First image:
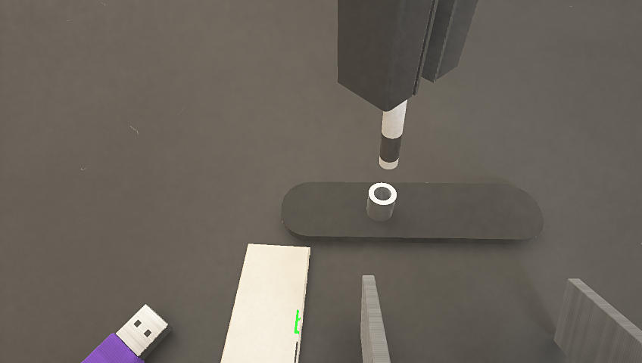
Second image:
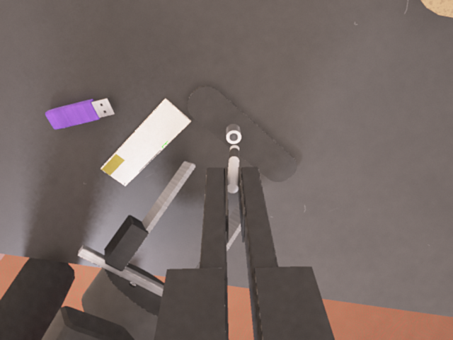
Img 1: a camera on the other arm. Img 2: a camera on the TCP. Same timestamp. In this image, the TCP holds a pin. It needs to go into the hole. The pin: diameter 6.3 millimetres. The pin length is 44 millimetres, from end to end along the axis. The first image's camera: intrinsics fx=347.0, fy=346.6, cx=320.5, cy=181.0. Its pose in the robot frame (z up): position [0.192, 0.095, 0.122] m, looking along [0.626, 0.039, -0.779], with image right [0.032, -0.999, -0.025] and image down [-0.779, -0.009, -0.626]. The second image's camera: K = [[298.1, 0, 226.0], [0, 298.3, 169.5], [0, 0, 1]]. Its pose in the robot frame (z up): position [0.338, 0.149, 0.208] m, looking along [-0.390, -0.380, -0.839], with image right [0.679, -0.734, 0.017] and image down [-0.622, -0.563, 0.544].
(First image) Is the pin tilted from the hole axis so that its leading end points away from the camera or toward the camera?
Away

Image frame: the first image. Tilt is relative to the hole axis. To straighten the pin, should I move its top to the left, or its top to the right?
Top to the right
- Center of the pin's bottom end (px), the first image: (388,162)
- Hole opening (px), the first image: (382,193)
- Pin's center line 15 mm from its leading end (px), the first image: (392,131)
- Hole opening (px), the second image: (233,137)
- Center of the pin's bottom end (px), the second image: (234,149)
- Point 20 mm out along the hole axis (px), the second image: (234,150)
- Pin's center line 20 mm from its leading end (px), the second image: (233,164)
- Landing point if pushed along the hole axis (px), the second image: (233,137)
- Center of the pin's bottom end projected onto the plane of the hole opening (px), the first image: (382,193)
